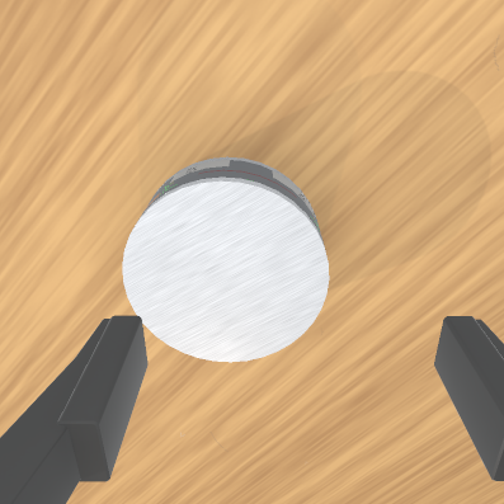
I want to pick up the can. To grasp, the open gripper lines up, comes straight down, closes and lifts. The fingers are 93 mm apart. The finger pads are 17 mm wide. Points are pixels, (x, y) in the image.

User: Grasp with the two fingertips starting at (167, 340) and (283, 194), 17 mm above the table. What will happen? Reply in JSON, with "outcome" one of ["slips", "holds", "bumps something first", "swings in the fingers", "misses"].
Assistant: {"outcome": "bumps something first"}
